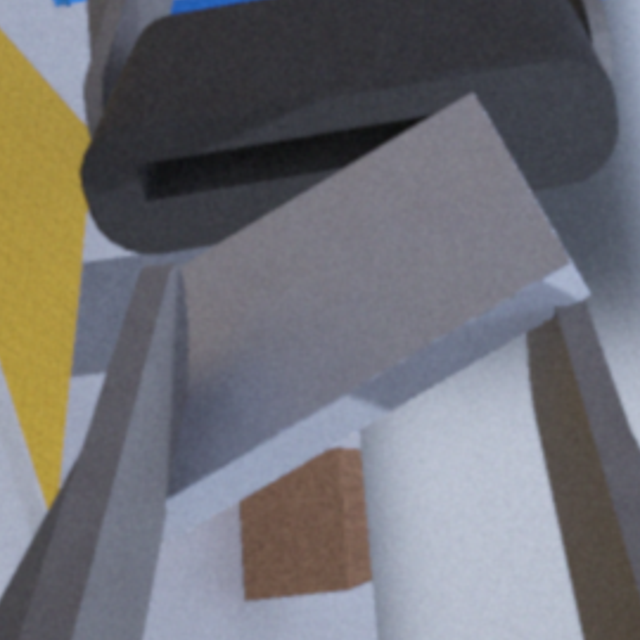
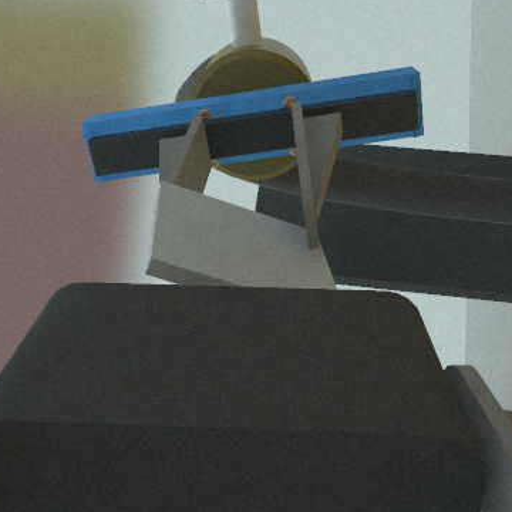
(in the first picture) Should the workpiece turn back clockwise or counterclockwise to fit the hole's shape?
clockwise
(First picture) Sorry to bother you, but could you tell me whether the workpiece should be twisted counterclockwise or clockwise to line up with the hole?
Clockwise
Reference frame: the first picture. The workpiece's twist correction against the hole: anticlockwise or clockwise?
The twist correction is clockwise.
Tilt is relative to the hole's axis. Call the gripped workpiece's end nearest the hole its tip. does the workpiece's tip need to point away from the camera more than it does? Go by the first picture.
no
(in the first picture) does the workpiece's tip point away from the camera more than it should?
yes
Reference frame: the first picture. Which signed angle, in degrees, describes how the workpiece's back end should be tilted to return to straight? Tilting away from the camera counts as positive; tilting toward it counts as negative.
+5°
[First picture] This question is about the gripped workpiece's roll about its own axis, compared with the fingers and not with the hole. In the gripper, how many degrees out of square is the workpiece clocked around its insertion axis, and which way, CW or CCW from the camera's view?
30° CCW
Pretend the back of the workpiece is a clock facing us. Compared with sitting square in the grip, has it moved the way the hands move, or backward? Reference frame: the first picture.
It has moved backward, 30°.
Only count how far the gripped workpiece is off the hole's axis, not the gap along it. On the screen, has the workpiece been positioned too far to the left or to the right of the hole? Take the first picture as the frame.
It has been positioned too far to the right.
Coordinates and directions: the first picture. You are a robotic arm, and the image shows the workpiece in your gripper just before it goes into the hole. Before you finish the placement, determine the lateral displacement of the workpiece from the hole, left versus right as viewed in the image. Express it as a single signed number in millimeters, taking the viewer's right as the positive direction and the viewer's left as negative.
+2.5 mm
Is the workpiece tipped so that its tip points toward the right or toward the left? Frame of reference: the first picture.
Its tip points toward the left.
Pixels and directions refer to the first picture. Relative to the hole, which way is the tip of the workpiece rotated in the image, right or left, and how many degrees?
Left, 5 degrees
